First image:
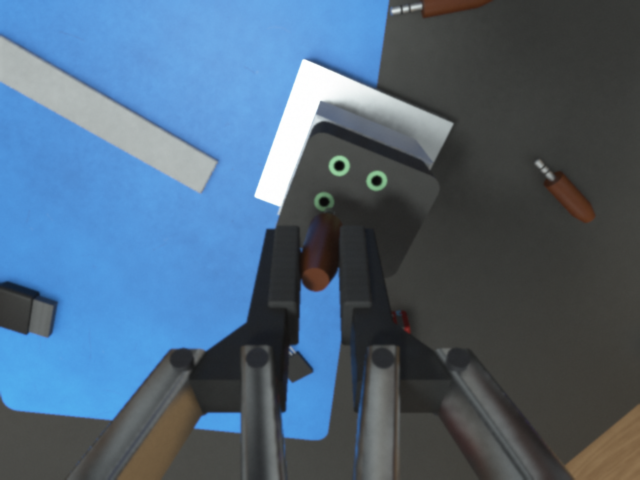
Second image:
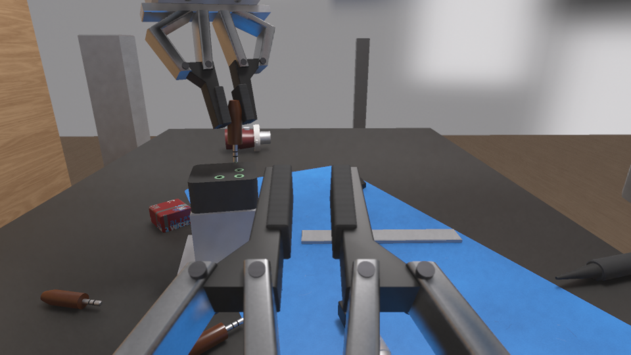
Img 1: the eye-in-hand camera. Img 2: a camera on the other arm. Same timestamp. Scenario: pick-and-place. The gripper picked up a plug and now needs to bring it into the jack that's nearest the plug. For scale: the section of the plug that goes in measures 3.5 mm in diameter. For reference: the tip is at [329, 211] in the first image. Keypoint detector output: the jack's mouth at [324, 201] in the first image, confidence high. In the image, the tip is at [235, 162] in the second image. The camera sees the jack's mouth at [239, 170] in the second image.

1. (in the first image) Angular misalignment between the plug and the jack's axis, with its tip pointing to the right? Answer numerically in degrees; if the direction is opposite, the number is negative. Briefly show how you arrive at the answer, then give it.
Tip at [329, 211]
30 mm back along its center line: [320, 252]
If it were straight, that would be at [327, 250]
The difference has a component of 6.8 px to the left
At about 3.67 px/mm, that's 6.8 / 3.67 = 1.9 mm
Its rear end leans asin(1.9 / 30) = 4° that way, so its tip points to the right
Answer: 4

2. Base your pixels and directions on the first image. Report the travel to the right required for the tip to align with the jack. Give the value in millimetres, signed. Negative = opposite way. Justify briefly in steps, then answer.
Tip at [329, 211], jack at [324, 201]
Gap along the axis ≈ 5.9 mm
Pushed straight in, it lands at [329, 205]
Its miss has a component of 6.0 px to the right
Scale that way ≈ 2.91 px/mm
Offset = 6.0 / 2.91 = 2.1 mm
Answer: -2.1

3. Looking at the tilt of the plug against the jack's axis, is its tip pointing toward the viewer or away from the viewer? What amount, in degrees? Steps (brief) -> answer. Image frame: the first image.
If it were straight, the plug would be seen about 20° from end-on
It's seen about 22° from end-on
Its rear end leans 22 - 20 = 2° away from the viewer, so its tip points toward the viewer
Answer: toward, 2 degrees

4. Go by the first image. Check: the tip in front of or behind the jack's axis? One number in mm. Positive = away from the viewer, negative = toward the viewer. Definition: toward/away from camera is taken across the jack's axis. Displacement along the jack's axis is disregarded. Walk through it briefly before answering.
The first image: tip at [329, 211], jack at [324, 201]
The second image: tip at [235, 162], jack at [239, 170]
Let g be the gap along the axis, d the offset away from the first image's camera, and s the offset to the right in the first image
s ≈ 2.1 mm
In the first image it looks 3.1 mm out along the axis: 0.33 g + 0.94 d - 0.02 s = 3.1
In the second image it looks 5.8 mm out along the axis: 0.95 g + 0.3 d - 0.09 s = 5.8
Solving: g = 5.9 mm, d = 1.3 mm
Answer: 1.3
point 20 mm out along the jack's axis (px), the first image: [322, 223]
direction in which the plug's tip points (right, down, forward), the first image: [0.10, -0.43, 0.90]
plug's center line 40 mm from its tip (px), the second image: [234, 107]
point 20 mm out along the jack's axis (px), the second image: [237, 143]
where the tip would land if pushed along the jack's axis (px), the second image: [236, 169]
